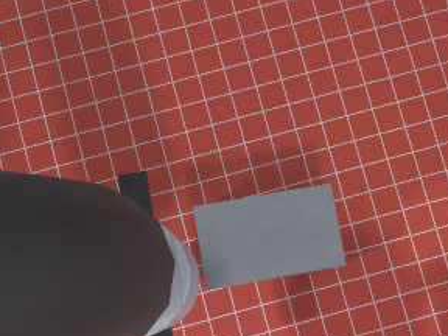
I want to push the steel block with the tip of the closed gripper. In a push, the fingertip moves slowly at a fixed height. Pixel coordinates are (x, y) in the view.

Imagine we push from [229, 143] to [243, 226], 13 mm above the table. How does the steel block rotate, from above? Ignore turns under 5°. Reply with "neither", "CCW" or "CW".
CCW
